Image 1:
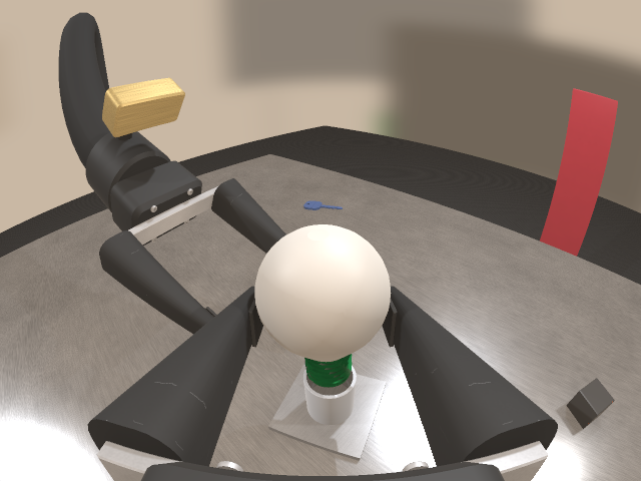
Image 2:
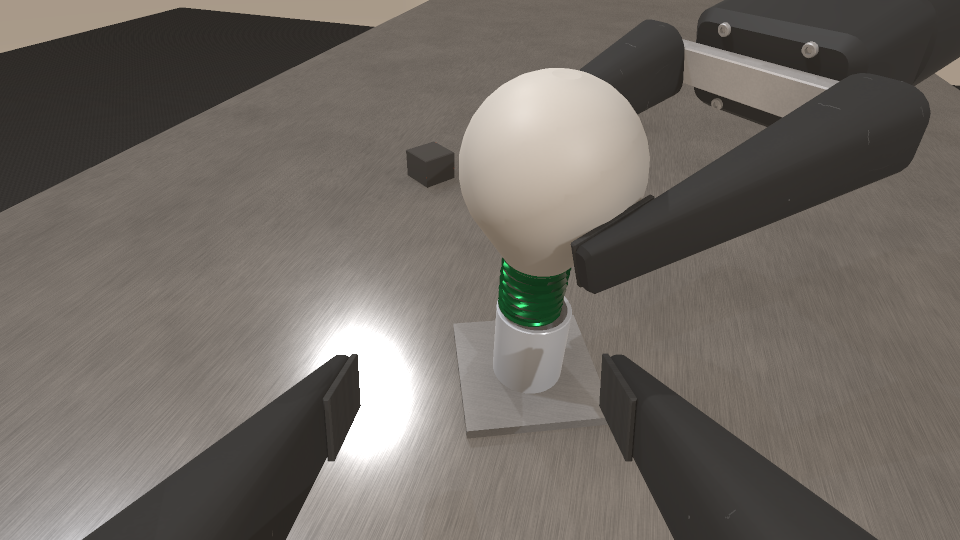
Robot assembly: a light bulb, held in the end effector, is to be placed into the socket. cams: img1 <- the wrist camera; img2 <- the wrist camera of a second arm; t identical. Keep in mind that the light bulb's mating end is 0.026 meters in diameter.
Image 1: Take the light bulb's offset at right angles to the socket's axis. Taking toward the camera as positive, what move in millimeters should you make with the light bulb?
2.8 mm
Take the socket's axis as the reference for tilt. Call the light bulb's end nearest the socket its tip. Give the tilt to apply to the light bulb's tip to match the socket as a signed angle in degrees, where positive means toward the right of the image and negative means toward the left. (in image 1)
-2°
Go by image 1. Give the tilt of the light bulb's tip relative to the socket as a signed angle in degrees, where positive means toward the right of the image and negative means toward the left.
+2°
